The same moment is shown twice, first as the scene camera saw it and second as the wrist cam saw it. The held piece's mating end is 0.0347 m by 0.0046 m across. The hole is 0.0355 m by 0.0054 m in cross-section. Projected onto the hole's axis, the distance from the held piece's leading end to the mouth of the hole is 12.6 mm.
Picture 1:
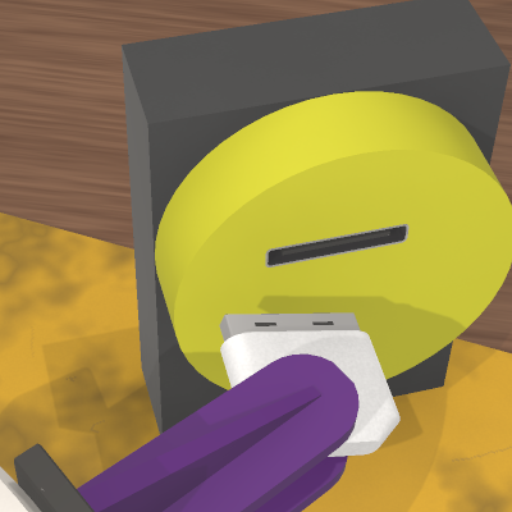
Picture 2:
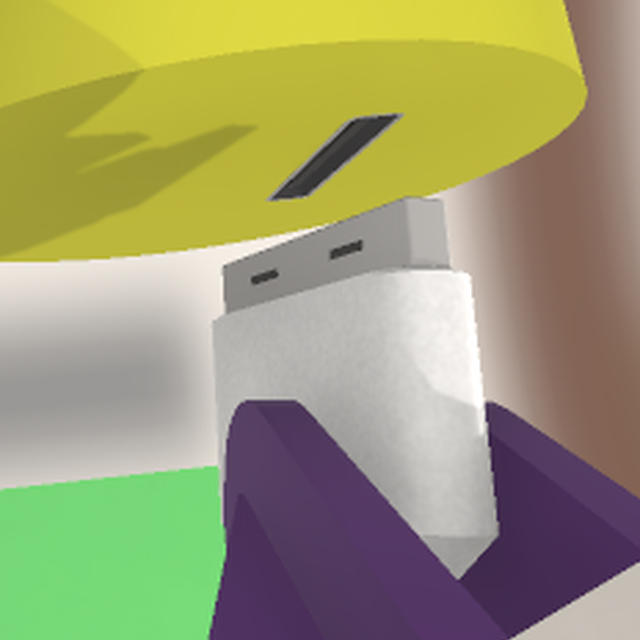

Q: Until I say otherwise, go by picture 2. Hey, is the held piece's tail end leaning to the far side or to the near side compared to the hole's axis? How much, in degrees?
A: 2° to the near side
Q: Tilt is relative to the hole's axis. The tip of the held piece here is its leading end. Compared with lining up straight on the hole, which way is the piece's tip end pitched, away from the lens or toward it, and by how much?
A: Away from the lens, 2°
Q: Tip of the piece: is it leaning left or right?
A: Right.
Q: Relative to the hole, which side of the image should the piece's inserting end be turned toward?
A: Left
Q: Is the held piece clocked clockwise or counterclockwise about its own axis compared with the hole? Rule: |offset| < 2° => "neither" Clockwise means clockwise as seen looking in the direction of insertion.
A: Clockwise
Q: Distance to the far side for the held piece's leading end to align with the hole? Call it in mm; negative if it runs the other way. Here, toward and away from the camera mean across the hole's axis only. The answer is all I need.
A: +18.1
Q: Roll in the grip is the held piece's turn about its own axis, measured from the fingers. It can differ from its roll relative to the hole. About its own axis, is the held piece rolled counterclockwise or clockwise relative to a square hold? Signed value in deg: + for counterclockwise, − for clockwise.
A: -17
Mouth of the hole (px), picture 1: (337, 245)
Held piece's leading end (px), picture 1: (287, 318)
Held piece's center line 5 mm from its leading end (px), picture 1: (293, 335)
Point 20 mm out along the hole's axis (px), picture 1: (363, 305)
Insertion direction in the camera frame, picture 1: [-0.25, -0.70, 0.67]
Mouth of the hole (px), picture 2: (326, 162)
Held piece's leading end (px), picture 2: (318, 236)
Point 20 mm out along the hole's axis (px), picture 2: (356, 316)
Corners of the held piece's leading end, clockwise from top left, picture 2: (220, 265), (406, 195), (446, 199), (253, 267)
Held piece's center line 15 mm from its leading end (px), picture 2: (329, 373)
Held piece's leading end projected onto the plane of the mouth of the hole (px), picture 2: (298, 128)
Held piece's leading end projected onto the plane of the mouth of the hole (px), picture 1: (273, 280)
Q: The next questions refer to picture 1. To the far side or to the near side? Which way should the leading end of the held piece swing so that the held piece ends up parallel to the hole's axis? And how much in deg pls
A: 6° to the far side
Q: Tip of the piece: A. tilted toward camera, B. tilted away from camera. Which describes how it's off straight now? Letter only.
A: A
